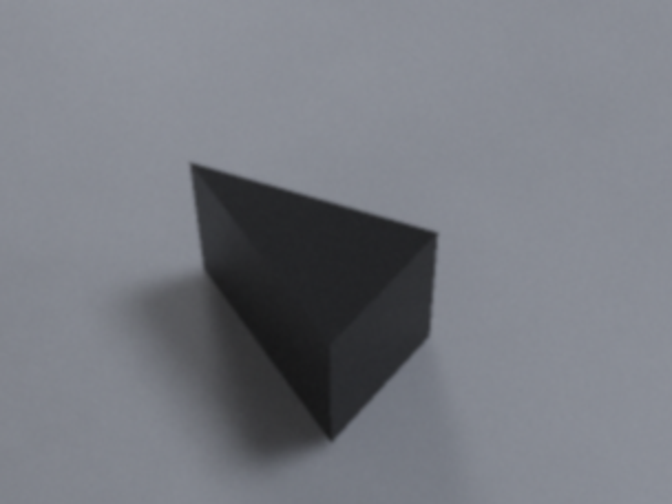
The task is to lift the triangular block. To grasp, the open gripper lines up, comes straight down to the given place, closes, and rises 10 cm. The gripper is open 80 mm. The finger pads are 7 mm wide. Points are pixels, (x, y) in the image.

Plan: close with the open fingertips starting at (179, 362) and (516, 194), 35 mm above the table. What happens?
It's held firmly, and lifts cleanly.
